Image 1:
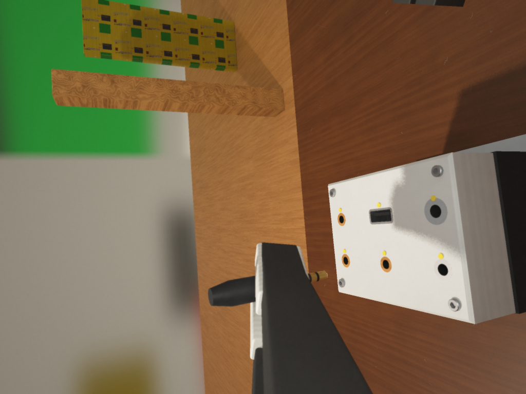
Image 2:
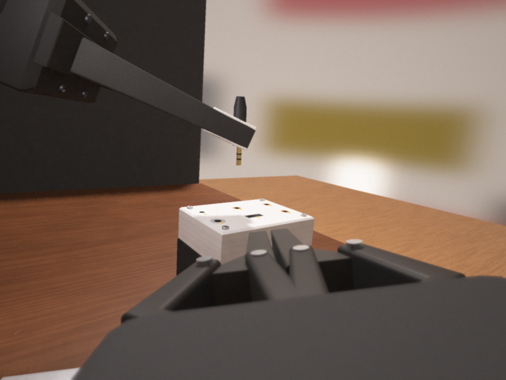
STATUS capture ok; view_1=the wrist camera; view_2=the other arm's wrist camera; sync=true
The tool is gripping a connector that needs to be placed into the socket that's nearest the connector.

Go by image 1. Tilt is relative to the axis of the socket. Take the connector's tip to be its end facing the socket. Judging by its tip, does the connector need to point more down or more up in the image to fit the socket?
down

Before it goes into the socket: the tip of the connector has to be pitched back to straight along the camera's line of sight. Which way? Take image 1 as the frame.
Toward the lens

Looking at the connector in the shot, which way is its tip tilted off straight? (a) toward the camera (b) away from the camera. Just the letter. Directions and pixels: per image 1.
b
